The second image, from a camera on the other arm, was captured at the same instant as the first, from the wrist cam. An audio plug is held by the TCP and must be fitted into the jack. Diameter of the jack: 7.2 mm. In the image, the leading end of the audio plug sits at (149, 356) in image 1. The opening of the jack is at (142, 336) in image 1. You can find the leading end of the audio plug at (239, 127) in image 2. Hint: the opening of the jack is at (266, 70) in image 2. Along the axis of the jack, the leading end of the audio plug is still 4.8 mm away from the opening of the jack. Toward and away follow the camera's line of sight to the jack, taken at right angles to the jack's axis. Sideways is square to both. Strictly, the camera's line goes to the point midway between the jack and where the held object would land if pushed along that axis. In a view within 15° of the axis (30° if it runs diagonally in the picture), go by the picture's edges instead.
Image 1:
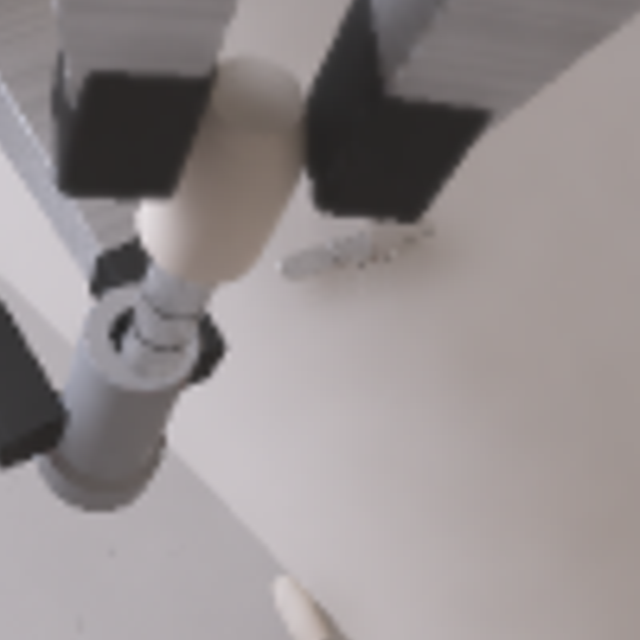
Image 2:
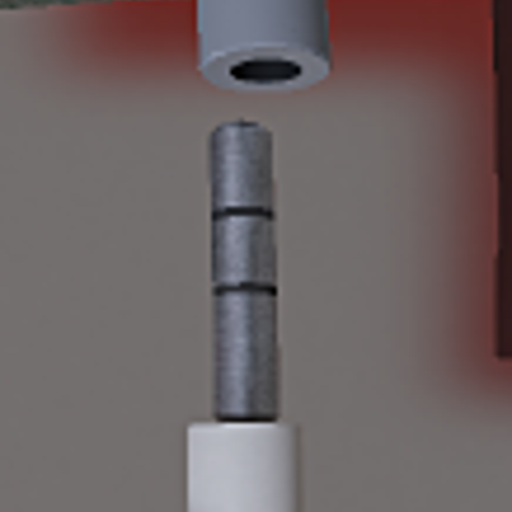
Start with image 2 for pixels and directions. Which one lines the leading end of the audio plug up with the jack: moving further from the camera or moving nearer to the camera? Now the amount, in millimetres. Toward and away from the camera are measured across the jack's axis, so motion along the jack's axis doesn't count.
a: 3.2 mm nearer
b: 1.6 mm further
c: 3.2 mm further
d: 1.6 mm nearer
a
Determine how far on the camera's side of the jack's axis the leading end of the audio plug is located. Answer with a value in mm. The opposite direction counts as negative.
-3.2
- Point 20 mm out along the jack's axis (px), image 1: (173, 256)
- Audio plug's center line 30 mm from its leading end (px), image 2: (246, 426)
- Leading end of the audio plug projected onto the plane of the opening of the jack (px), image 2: (237, 83)
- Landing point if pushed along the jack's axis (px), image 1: (142, 373)
